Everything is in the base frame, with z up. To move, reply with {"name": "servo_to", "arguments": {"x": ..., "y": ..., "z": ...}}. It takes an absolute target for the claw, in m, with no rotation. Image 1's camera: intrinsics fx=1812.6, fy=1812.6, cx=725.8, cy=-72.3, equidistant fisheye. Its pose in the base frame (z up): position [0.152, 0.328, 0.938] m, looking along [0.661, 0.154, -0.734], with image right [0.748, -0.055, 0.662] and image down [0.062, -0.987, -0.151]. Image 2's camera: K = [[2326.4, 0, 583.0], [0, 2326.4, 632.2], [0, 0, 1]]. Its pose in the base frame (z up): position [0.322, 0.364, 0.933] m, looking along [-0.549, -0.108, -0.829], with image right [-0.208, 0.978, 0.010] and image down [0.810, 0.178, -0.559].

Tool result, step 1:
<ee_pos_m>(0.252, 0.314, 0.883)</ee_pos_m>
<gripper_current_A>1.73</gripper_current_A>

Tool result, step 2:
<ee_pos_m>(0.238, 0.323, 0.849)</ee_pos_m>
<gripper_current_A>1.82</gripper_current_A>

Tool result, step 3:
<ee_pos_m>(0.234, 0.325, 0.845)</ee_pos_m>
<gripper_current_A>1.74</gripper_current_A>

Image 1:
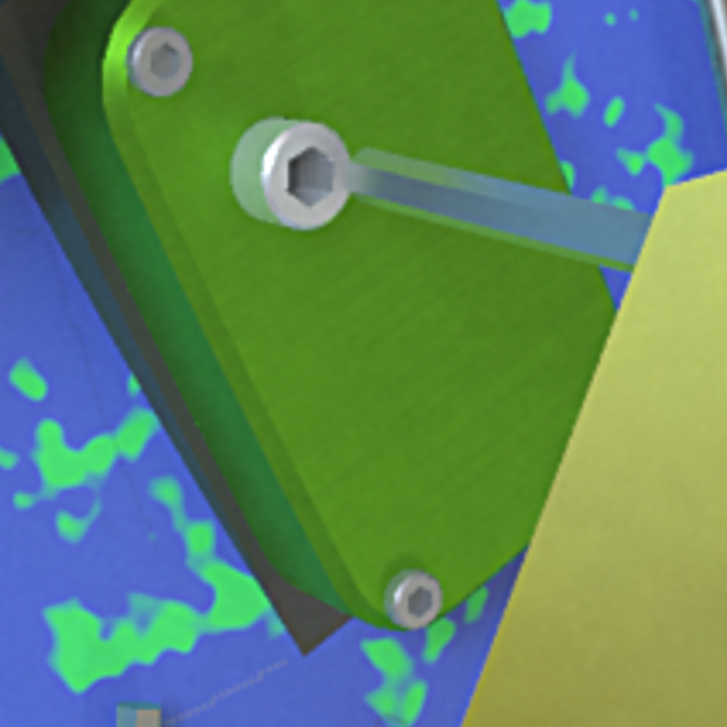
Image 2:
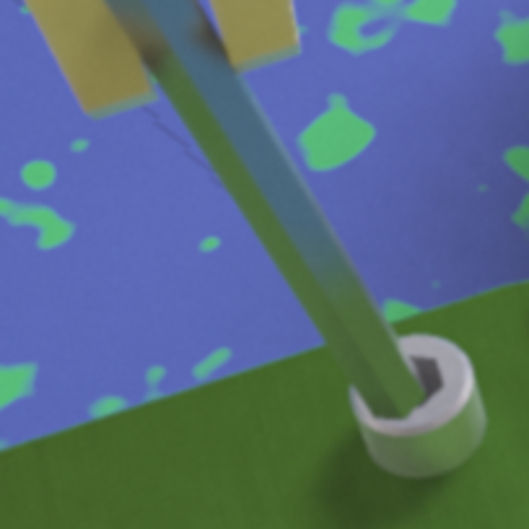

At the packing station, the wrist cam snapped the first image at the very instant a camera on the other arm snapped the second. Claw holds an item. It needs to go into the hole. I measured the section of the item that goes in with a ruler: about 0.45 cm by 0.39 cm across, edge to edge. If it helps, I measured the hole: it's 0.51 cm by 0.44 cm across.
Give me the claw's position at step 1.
(0.252, 0.314, 0.883)
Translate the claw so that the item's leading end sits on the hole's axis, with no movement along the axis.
{"name": "servo_to", "arguments": {"x": 0.231, "y": 0.325, "z": 0.845}}
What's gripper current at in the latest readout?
1.74 A
